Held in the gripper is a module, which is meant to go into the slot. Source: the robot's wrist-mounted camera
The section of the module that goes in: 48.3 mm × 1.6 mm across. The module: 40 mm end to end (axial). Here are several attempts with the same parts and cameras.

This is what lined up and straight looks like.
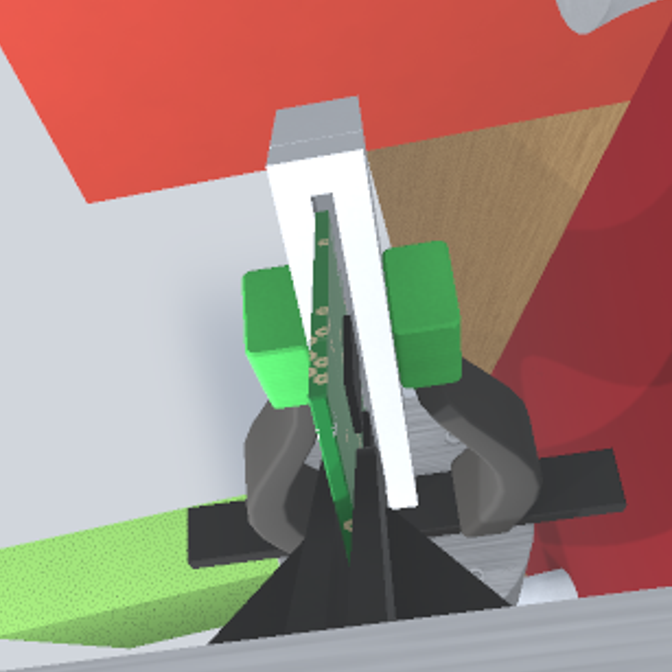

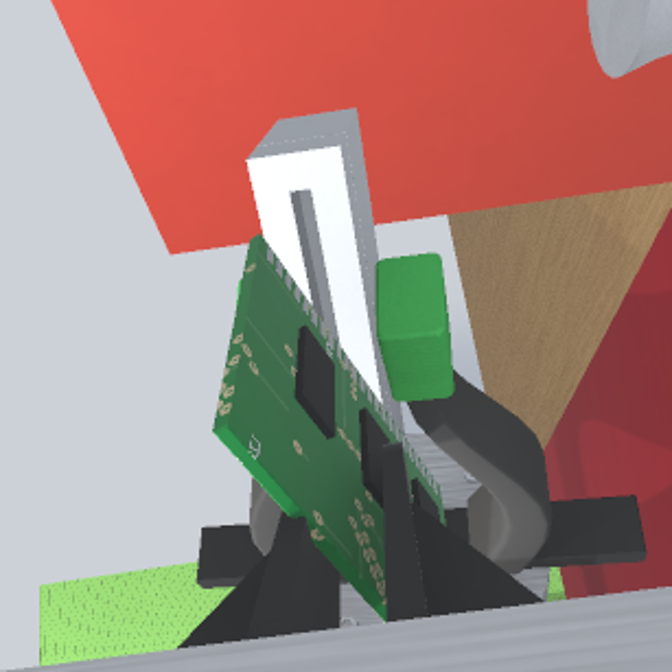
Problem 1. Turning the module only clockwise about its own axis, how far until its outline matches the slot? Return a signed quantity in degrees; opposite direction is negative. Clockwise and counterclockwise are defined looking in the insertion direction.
21
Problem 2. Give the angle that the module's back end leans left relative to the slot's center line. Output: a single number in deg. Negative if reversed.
-7
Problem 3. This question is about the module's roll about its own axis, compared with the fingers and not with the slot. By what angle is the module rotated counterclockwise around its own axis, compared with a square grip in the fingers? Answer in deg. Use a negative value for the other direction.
21
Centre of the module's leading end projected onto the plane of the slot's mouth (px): (358, 366)

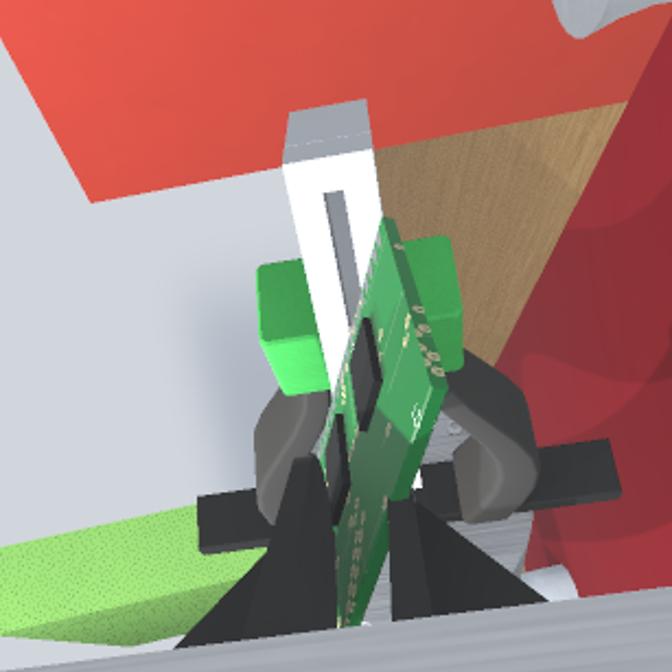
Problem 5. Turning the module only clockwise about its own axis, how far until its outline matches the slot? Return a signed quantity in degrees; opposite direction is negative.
-24
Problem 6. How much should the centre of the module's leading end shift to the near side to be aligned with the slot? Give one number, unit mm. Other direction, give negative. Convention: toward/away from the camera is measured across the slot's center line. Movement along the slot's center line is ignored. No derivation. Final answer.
-1.5
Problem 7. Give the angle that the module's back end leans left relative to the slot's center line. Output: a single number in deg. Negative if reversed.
-3
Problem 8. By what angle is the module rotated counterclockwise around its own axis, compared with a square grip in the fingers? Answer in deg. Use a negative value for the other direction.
-23
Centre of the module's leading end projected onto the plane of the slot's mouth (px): (341, 342)

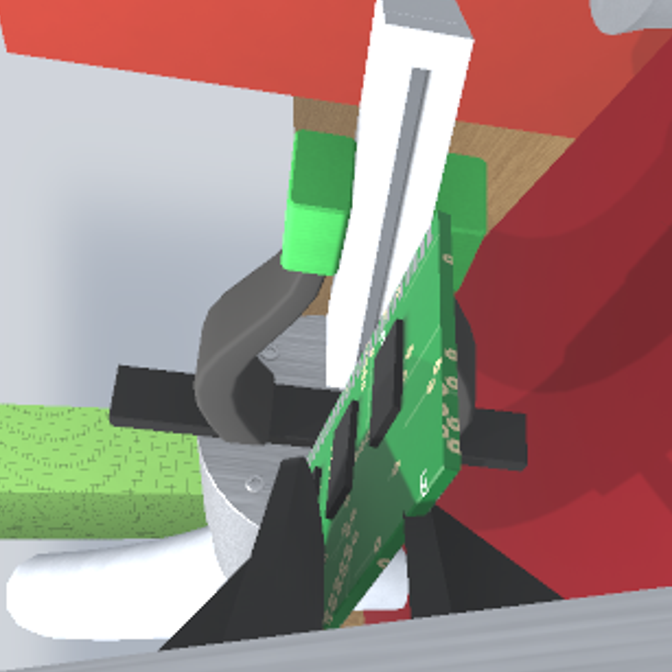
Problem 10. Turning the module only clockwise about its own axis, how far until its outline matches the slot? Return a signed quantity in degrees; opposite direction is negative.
-13
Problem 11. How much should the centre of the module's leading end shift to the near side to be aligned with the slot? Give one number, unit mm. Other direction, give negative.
5.4
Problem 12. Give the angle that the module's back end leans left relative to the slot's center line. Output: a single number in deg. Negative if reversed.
5
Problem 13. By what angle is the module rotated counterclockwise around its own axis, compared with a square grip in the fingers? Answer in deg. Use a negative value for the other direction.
-31
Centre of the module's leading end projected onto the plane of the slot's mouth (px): (362, 272)

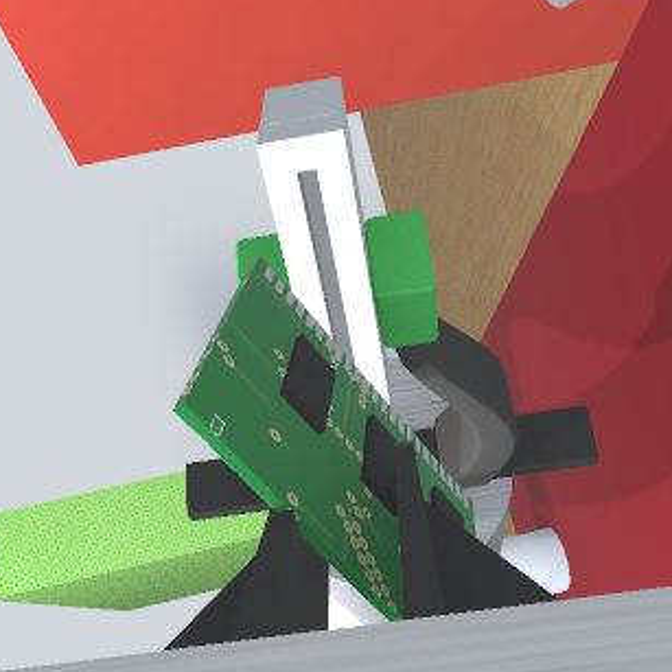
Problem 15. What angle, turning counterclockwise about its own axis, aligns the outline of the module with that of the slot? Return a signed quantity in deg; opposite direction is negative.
-30
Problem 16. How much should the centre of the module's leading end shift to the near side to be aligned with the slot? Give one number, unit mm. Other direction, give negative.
0.4
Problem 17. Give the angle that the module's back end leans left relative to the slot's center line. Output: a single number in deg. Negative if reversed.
5
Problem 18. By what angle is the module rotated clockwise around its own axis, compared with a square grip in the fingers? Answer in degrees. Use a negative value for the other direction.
-29
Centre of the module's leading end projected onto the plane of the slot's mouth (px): (365, 324)

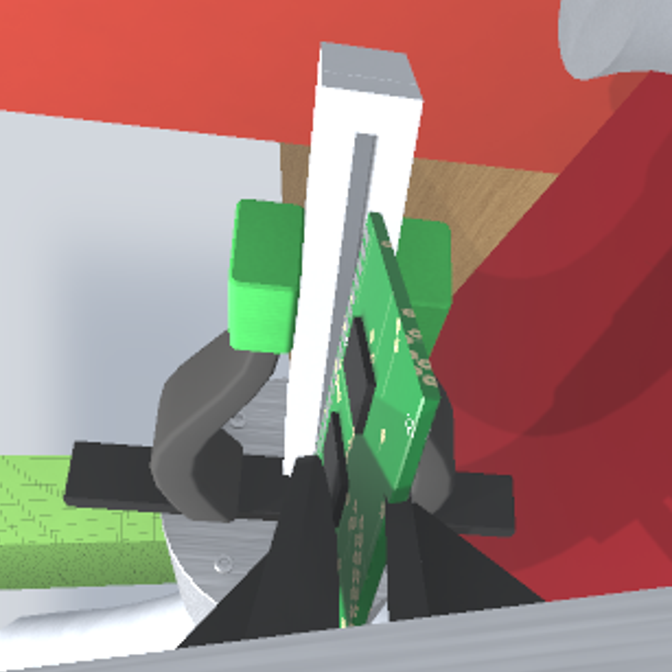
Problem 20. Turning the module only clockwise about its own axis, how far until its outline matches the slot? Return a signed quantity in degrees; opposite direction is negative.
-4
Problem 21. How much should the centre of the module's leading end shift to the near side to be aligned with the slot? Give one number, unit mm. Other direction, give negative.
6.8
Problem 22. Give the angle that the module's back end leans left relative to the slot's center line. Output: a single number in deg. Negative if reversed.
-4
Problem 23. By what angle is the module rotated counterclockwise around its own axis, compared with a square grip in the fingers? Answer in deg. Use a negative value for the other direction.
-21
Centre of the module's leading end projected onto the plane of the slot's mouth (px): (336, 360)

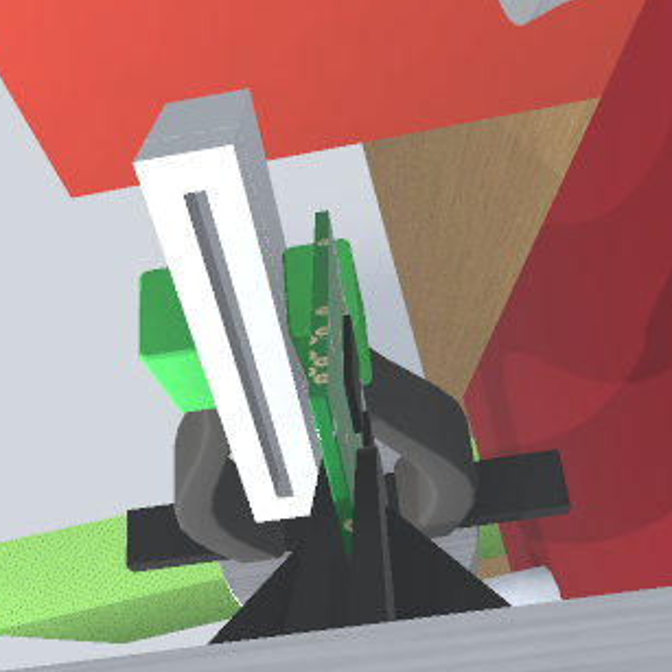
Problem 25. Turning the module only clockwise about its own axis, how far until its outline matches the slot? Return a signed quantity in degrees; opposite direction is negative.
0
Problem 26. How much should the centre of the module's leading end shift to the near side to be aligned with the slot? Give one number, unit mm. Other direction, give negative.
0.4
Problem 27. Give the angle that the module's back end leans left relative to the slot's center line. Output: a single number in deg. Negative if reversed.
0
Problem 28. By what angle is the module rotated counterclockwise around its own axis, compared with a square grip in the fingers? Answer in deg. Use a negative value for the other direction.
0
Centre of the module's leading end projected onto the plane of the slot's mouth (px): (354, 375)

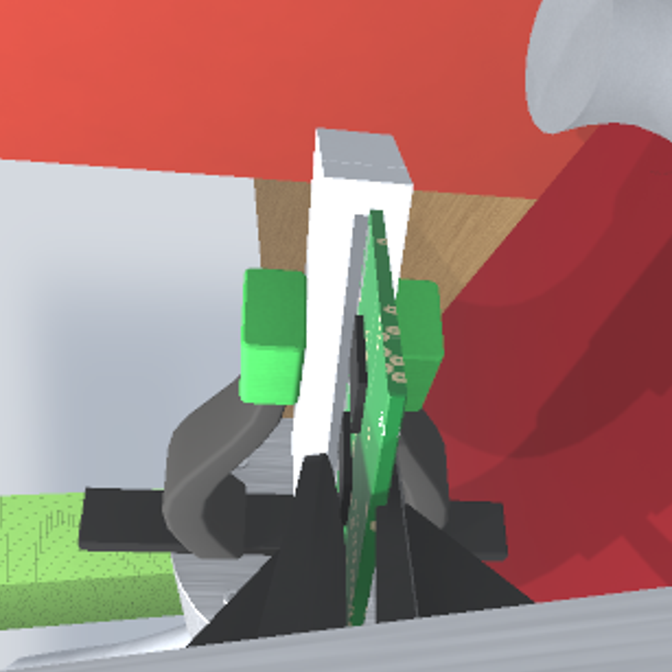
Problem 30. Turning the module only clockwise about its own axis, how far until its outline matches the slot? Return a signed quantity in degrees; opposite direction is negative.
0
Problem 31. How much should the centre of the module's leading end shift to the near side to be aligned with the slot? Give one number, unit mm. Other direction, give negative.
-5.0
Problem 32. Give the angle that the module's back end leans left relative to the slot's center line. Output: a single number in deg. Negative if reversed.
3
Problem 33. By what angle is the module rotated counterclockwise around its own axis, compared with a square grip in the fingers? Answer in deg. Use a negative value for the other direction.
-16
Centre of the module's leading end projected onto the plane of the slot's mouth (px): (349, 344)
